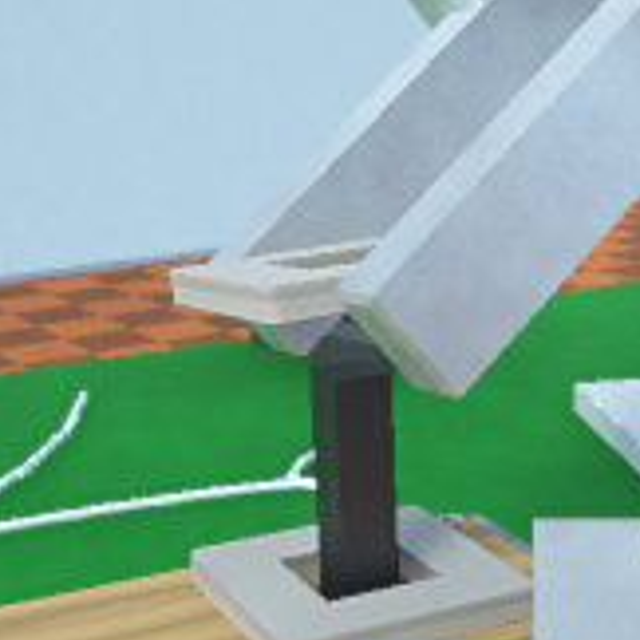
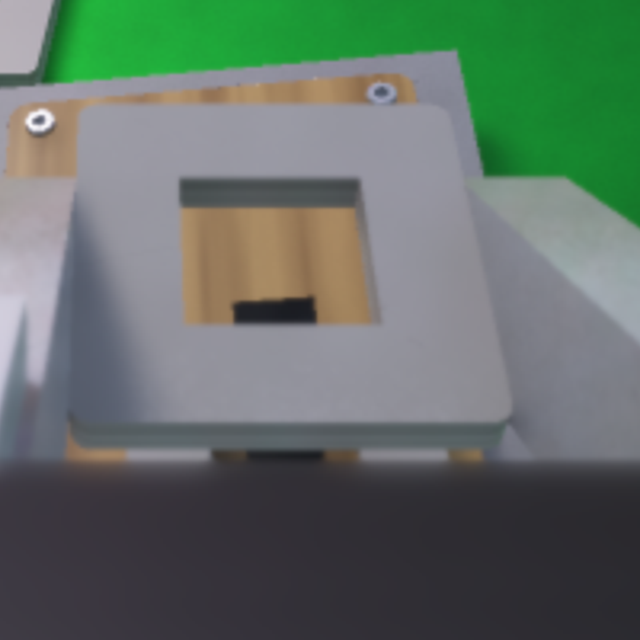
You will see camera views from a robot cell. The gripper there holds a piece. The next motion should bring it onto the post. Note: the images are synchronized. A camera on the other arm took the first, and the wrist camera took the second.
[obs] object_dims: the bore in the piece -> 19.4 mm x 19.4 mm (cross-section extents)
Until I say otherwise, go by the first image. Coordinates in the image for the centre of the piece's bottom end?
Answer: [351, 291]

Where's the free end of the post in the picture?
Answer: [350, 369]

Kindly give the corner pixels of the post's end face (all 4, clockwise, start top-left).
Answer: [308, 366], [365, 358], [392, 372], [334, 381]

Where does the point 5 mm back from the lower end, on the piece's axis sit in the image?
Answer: [347, 257]

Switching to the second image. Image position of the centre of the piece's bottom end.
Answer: [272, 278]

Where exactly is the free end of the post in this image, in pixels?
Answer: [276, 333]

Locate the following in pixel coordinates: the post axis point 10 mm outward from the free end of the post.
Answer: [272, 282]

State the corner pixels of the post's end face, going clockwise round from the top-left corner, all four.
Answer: [232, 301], [314, 296], [321, 366], [236, 372]

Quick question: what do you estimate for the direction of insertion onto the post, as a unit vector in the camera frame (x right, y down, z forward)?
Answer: [0.12, 0.64, 0.76]

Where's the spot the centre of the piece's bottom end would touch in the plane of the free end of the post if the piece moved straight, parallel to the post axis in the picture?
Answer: [276, 339]

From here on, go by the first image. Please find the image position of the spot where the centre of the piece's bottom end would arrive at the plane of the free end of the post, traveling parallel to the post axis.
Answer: [354, 368]

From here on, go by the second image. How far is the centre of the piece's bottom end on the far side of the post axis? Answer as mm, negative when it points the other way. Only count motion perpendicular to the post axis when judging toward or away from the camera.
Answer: -0.7

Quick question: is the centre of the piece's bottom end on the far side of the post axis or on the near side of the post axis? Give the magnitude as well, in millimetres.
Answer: 0.7 mm to the near side

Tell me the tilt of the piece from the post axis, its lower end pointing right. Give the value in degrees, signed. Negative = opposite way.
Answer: -7

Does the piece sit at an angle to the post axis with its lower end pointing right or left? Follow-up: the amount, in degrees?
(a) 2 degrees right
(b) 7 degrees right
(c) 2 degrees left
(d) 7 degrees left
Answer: d

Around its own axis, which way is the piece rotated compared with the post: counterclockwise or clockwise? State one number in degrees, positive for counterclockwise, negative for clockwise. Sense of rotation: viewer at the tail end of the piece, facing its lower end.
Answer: 0

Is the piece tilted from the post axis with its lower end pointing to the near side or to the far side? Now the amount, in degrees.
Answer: 3 degrees to the near side
